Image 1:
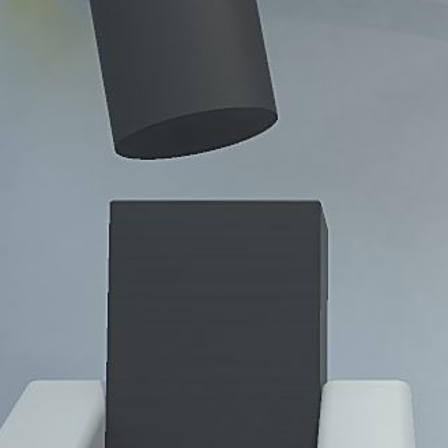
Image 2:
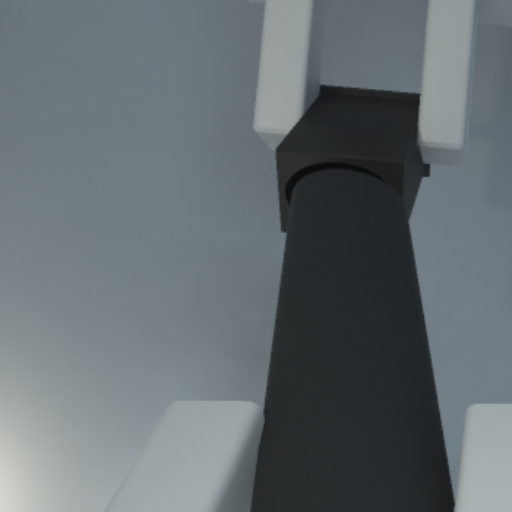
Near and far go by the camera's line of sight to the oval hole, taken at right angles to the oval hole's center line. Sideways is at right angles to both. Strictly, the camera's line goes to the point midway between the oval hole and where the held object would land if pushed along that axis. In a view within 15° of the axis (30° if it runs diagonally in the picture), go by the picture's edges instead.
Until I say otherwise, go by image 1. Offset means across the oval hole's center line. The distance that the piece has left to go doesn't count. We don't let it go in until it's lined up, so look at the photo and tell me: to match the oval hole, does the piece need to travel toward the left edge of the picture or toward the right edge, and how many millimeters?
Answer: Toward the right edge, 4.6 mm
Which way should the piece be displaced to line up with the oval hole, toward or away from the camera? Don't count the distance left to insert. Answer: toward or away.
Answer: away
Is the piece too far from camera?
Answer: No
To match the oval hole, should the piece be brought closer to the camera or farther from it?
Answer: Farther
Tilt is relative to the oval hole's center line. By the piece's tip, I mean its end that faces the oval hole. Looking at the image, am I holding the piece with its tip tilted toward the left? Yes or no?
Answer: No
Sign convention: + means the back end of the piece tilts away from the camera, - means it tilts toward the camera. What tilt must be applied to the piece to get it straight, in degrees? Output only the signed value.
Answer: -2.5
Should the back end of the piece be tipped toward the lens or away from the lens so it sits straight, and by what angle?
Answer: Toward the lens, 2.5°
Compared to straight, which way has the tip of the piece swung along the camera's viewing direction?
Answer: Toward the camera
